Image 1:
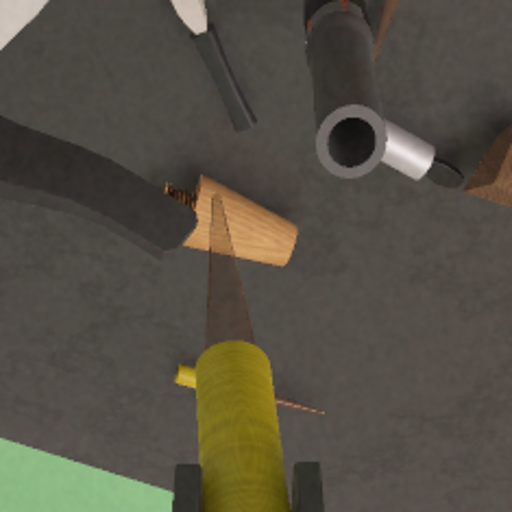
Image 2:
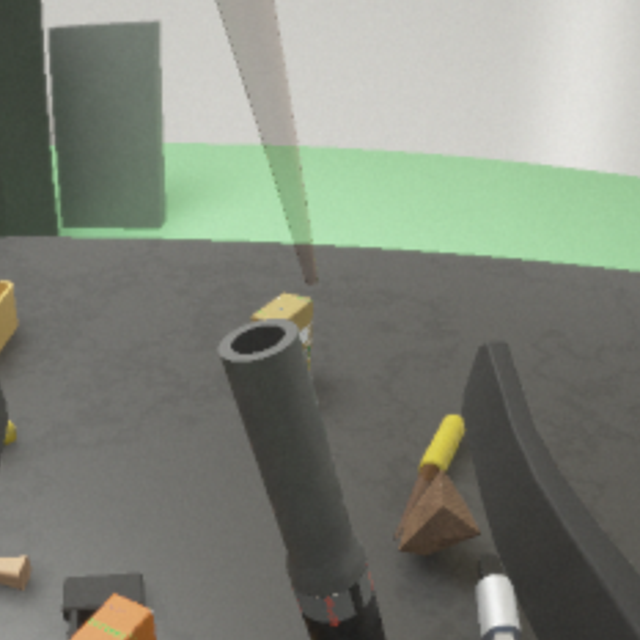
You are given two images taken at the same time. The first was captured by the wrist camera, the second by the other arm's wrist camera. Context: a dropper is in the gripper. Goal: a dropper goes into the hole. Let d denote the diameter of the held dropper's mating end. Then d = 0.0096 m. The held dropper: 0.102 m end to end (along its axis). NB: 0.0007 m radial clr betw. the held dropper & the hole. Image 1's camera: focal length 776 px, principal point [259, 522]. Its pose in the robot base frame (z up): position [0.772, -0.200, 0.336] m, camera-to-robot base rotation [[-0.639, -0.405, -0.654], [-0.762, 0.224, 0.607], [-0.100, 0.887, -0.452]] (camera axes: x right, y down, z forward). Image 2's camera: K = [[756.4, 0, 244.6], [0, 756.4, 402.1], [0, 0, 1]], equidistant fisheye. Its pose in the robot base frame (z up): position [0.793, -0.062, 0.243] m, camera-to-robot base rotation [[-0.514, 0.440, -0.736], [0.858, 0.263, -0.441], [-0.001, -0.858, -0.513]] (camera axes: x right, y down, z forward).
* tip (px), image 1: [216, 197]
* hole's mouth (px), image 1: [351, 142]
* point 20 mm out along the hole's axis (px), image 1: [356, 181]
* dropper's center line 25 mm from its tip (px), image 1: [222, 266]
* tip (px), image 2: [312, 283]
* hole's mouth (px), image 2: [257, 339]
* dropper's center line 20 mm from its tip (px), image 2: [282, 153]
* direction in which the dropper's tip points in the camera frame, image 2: [0.23, 0.89, 0.40]
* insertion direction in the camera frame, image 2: [0.27, 0.81, 0.51]
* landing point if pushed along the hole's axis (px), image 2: [340, 394]
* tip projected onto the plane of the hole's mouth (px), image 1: [222, 157]

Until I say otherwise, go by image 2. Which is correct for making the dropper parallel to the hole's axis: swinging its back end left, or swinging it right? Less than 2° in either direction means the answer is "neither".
left

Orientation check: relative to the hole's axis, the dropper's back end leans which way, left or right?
right

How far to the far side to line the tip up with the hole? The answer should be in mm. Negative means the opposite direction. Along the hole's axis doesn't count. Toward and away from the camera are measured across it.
28

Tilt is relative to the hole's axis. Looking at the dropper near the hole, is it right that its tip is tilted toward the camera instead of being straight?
Yes

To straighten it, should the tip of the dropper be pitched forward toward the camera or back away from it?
The tip should be pitched back away from the camera.

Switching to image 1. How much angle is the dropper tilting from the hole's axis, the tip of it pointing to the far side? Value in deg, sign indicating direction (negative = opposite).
-4.8

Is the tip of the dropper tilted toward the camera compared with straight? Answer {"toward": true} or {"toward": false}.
{"toward": true}
